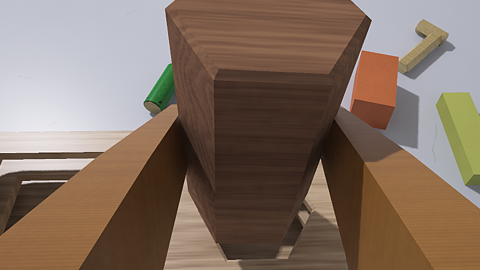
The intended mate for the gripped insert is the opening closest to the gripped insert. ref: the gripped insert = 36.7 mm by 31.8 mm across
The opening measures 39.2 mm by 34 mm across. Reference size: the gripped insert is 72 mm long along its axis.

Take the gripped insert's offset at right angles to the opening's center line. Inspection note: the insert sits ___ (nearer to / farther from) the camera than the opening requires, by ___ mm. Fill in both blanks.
Nearer to, 3.4 mm

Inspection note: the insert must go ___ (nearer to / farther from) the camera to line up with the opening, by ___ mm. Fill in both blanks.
Farther from, 3.4 mm

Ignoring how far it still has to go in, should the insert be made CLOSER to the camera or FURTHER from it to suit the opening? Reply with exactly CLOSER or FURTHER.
FURTHER

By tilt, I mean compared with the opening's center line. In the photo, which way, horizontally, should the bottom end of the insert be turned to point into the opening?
Right

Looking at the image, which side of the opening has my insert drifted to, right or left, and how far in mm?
Left, 2.8 mm
